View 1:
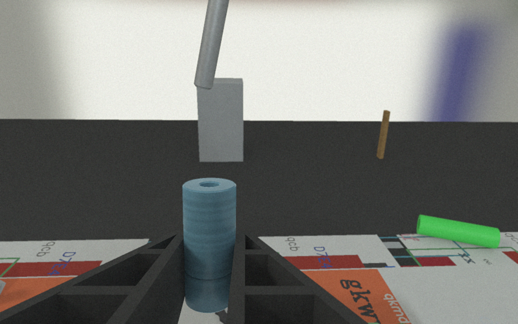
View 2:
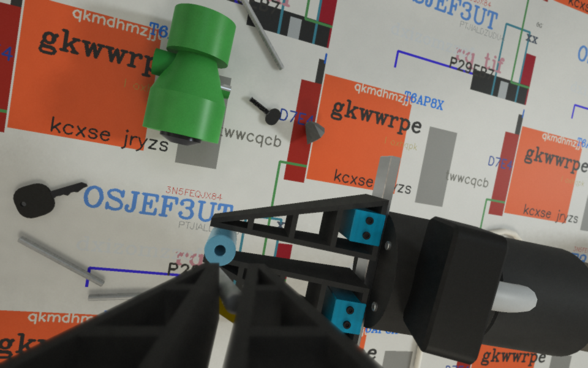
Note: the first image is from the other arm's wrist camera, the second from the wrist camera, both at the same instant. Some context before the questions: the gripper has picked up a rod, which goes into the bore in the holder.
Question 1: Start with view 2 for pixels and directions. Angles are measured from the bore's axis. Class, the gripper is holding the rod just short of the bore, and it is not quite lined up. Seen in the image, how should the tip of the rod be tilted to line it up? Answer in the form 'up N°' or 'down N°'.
up 10°

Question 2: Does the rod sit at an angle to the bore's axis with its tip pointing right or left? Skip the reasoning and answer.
Left

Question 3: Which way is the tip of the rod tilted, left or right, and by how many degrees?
Left, 8 degrees

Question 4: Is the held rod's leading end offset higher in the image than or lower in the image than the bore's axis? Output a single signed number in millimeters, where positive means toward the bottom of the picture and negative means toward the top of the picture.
+1.6

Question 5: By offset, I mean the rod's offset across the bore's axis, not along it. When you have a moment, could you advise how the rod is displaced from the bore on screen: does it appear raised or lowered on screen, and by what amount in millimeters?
Lowered, 1.6 mm
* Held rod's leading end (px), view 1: (202, 87)
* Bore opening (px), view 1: (209, 184)
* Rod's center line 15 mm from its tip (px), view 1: (213, 30)
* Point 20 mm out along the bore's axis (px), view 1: (209, 114)
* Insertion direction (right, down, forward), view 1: [-0.02, 0.98, 0.19]
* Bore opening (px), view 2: (220, 250)
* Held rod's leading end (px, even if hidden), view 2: (213, 270)
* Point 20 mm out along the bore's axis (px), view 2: (217, 261)
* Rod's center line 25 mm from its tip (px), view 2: (218, 277)
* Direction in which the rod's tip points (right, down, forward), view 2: [-0.28, 0.12, 0.95]
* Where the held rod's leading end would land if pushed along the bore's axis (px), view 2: (218, 254)
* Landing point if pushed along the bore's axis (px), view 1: (203, 183)
